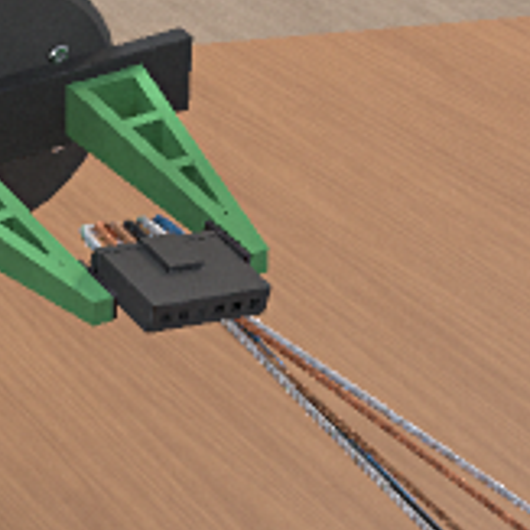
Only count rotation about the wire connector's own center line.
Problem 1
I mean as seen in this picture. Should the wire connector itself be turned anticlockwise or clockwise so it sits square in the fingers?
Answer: anticlockwise
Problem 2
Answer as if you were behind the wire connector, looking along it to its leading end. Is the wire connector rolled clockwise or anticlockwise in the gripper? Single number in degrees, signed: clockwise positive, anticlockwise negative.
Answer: -10
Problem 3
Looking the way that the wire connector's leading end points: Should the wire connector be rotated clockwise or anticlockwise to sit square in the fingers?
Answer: clockwise
